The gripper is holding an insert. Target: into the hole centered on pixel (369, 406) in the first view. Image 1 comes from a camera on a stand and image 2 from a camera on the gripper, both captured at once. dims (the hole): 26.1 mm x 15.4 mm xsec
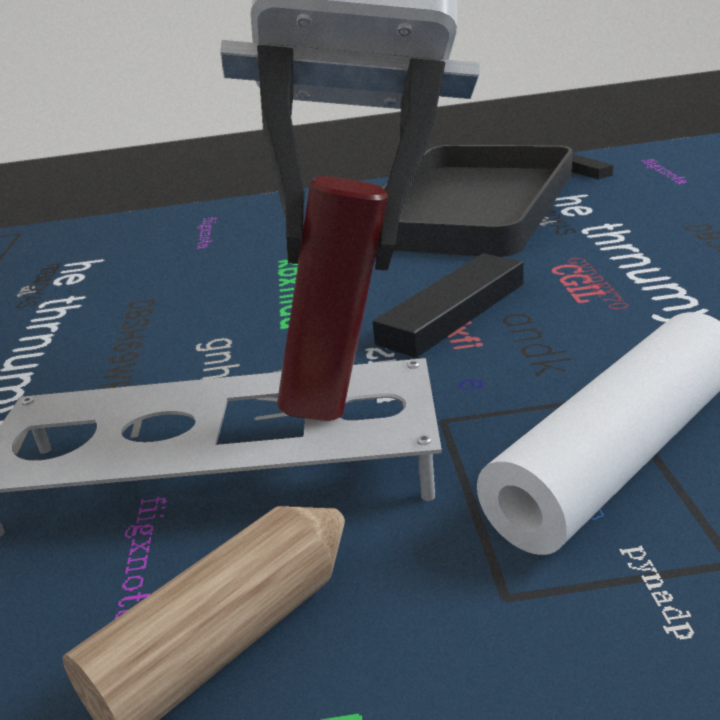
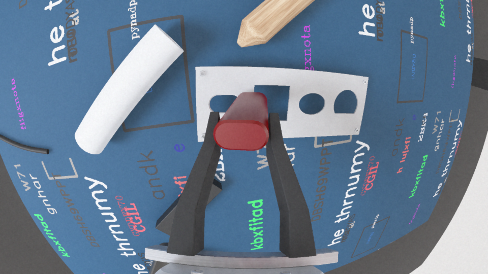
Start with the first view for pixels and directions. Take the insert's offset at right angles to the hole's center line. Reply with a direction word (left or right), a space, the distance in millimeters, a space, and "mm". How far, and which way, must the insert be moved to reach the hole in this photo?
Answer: right 22.4 mm
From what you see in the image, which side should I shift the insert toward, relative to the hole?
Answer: The right
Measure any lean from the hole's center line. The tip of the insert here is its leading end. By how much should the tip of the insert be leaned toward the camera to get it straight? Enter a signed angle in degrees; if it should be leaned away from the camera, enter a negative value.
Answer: 2.6°
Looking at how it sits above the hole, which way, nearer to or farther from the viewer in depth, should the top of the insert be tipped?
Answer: Away from the viewer
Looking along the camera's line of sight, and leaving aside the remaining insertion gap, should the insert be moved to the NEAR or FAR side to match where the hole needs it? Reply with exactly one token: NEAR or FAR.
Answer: FAR
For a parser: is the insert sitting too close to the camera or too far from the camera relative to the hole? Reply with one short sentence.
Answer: It is too close to the camera.
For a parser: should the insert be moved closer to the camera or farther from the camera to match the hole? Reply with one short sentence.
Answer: It should be moved farther from the camera.
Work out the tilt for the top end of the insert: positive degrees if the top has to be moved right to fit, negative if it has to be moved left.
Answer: -15.9°
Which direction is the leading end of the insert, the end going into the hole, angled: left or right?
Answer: left
